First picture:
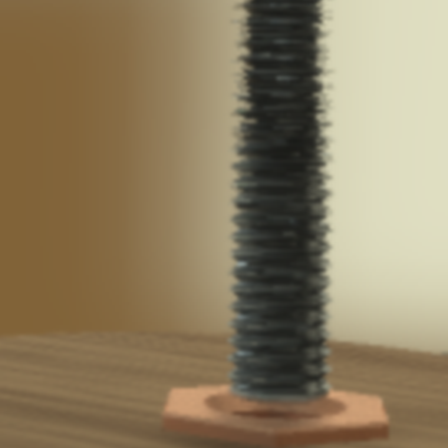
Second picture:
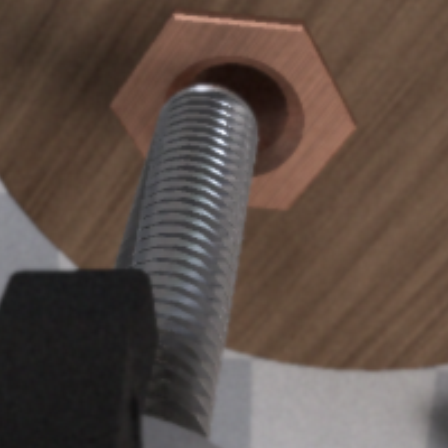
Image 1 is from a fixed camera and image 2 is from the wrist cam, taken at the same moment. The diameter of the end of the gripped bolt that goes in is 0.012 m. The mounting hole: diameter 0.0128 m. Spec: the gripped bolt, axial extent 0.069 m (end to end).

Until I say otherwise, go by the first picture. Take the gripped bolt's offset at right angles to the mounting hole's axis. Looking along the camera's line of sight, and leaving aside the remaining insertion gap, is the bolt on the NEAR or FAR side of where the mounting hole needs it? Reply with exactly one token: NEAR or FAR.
NEAR
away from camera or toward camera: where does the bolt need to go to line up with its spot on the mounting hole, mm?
away from camera, 3 mm
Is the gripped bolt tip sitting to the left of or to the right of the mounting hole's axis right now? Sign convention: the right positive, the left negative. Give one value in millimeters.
0
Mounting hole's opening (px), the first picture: x=274, y=404
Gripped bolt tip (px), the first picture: x=278, y=394
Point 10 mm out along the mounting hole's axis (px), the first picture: x=277, y=319
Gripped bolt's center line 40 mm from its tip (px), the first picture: x=282, y=45
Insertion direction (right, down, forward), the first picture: [-0.01, 0.99, 0.12]
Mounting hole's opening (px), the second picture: x=233, y=119
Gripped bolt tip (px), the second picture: x=208, y=127
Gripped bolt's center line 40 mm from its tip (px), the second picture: x=158, y=348
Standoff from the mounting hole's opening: 2 mm
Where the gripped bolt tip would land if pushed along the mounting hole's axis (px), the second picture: x=210, y=119
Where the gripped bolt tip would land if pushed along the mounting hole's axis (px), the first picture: x=278, y=409
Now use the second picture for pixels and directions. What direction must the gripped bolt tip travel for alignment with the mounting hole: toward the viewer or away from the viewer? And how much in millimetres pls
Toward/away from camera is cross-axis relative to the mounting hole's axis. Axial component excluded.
Toward, 1 mm
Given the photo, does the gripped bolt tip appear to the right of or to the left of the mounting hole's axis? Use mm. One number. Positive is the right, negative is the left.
-3
